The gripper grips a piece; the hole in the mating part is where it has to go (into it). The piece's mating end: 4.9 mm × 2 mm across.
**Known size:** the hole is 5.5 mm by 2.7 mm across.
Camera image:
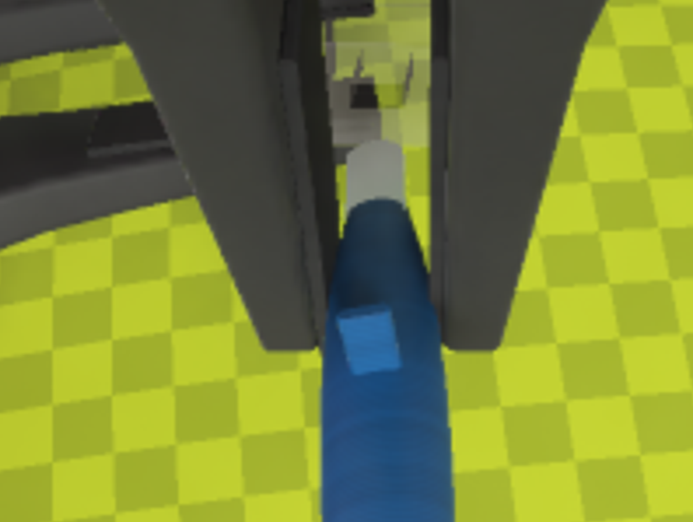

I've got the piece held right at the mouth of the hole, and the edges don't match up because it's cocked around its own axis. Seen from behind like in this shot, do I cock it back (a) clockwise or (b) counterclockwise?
a

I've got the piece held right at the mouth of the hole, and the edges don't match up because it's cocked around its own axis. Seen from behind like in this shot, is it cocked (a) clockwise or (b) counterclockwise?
b

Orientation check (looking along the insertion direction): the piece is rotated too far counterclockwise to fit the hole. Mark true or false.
True

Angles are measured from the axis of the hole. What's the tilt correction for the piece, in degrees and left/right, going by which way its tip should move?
8° right

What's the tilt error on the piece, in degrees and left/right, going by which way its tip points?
8° left

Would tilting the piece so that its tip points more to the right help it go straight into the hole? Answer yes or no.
yes

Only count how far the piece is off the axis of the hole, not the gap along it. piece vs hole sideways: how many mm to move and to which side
1.1 mm, left

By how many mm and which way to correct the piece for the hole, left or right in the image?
1.1 mm left

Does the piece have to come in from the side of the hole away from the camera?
No

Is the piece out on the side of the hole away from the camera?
No

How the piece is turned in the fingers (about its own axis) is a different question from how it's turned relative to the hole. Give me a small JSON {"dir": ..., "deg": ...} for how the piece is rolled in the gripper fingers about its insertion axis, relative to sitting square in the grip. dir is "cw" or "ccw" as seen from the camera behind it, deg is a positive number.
{"dir": "ccw", "deg": 9}

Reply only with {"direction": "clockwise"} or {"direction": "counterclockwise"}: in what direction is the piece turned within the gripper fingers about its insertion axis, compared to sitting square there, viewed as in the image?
{"direction": "counterclockwise"}

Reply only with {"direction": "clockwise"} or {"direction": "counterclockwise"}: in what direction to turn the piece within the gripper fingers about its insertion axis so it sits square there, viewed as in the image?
{"direction": "clockwise"}

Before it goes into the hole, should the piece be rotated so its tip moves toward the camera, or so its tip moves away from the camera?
It should be rotated so its tip moves away from the camera.

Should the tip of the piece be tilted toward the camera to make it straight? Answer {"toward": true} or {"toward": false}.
{"toward": false}

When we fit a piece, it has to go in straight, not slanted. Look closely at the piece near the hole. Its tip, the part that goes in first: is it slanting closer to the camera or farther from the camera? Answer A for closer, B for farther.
A
